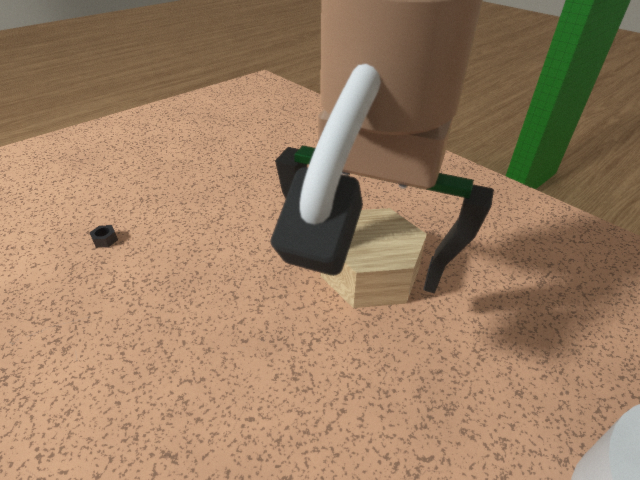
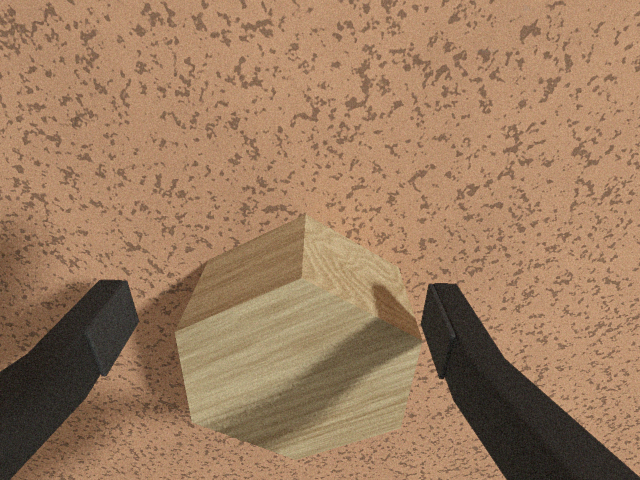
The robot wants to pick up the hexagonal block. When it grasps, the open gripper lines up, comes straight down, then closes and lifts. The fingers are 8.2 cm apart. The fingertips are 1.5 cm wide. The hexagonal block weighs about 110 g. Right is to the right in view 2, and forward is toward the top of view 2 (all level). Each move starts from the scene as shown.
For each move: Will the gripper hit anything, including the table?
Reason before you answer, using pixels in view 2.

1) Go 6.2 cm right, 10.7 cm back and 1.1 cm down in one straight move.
Path of the gripper's tip: (279, 302) to (432, 474)
Height above the table: 3.7 cm to 2.6 cm
After 1.9 cm, a finger hits the hexagonal block at (181, 366).
Answer: Yes

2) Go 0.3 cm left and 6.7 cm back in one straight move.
Path of the gripper's tip: (279, 302) to (281, 443)
Height above the table: 3.7 cm to 3.7 cm
After 0.4 cm, a finger hits the hexagonal block at (419, 339).
Answer: Yes

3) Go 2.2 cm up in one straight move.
Path of the gripper's tip: (279, 302) to (271, 363)
Height above the table: 3.7 cm to 5.9 cm
Nothing is in the way.
Answer: No

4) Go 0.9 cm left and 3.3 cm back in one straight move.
Path of the gripper's tip: (279, 302) to (256, 382)
Height above the table: 3.7 cm to 3.7 cm
After 0.4 cm, a finger hits the hexagonal block at (416, 338).
Answer: Yes
